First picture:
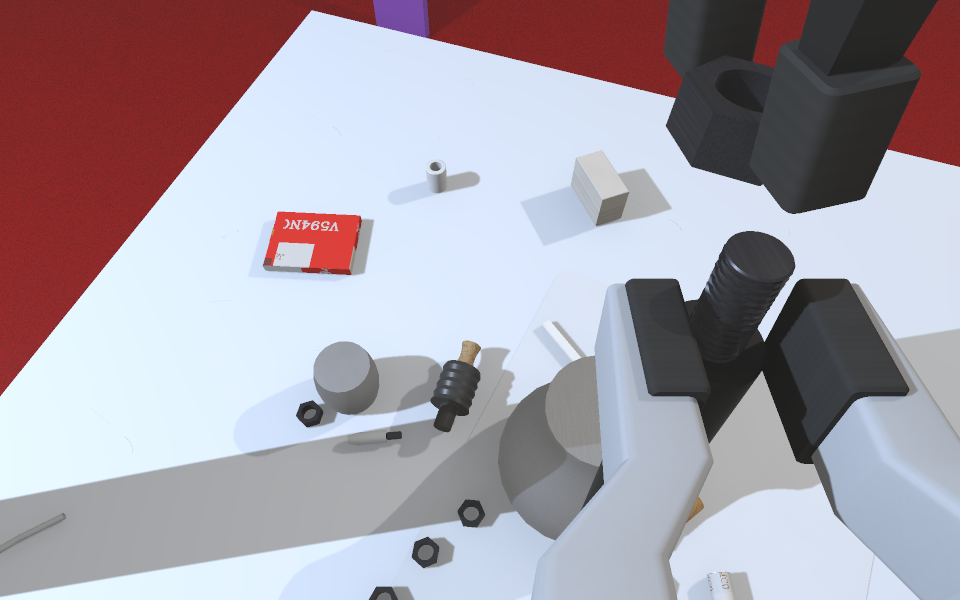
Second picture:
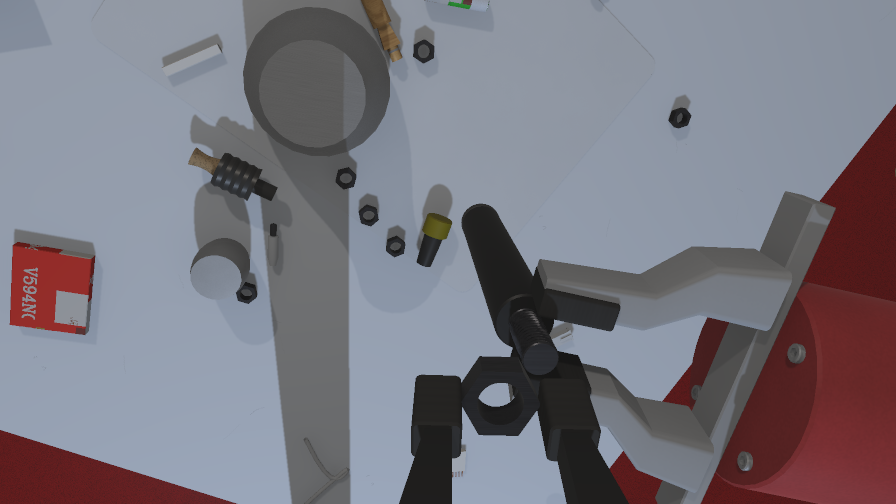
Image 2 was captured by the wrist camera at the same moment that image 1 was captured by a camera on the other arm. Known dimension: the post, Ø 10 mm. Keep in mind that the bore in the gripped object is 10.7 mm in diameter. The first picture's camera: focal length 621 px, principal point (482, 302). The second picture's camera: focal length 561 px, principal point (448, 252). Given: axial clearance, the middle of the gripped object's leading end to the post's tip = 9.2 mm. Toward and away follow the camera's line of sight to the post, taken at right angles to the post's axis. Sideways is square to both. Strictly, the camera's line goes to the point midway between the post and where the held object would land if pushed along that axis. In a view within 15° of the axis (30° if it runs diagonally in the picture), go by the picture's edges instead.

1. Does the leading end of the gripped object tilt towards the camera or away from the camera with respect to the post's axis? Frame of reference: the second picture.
Away
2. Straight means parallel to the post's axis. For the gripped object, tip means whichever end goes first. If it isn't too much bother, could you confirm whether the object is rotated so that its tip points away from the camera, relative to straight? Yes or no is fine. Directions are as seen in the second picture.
Yes
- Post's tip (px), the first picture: (760, 254)
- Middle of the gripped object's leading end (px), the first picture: (729, 145)
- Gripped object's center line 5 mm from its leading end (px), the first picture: (744, 114)
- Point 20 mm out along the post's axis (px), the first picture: (825, 138)
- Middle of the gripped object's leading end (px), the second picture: (496, 386)
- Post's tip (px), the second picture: (540, 359)
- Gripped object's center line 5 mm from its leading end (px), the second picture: (498, 396)
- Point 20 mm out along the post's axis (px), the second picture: (560, 404)
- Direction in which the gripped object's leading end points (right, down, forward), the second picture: [-0.02, -0.24, 0.97]
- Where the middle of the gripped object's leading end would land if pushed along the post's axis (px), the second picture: (491, 367)
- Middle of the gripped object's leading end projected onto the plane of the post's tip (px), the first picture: (709, 194)
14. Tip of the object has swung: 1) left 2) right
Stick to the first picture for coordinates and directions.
1
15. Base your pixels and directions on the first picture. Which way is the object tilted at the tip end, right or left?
Left
